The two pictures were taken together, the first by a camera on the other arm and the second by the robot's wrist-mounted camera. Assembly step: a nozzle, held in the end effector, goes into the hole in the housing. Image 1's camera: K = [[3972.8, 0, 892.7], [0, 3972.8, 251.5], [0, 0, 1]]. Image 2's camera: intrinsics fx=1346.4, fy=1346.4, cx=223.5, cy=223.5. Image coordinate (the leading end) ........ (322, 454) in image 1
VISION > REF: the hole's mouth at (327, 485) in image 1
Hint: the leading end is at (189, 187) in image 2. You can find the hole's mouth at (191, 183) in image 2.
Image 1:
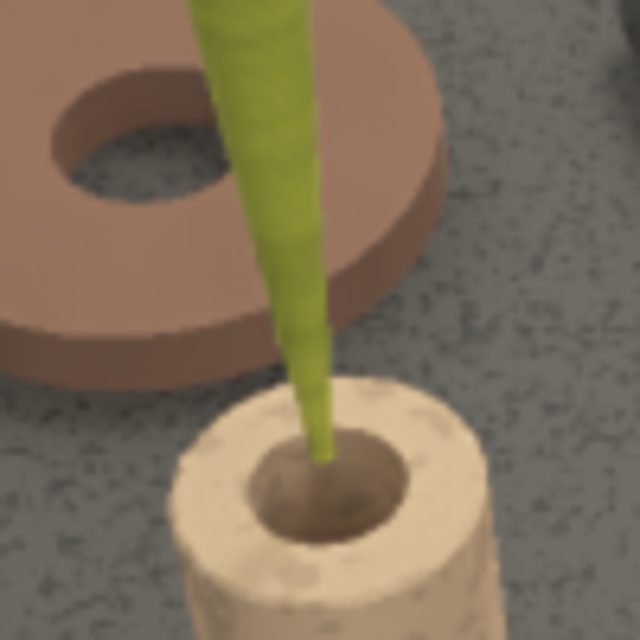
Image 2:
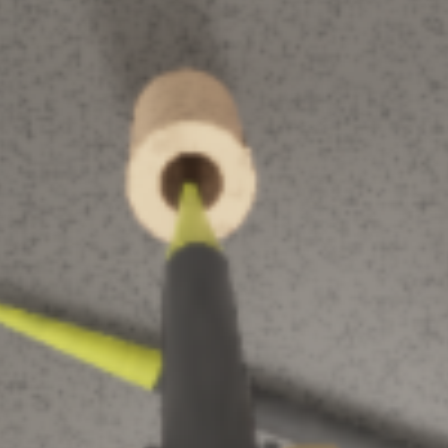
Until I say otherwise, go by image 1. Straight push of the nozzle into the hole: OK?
Yes. It's lined up and straight, so slide it straight in.
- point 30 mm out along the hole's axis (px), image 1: (265, 109)
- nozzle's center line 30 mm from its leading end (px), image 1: (259, 70)
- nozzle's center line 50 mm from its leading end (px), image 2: (198, 295)
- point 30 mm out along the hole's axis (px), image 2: (196, 239)
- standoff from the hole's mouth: 3 mm
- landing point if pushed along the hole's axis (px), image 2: (189, 182)
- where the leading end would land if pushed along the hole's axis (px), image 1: (328, 489)
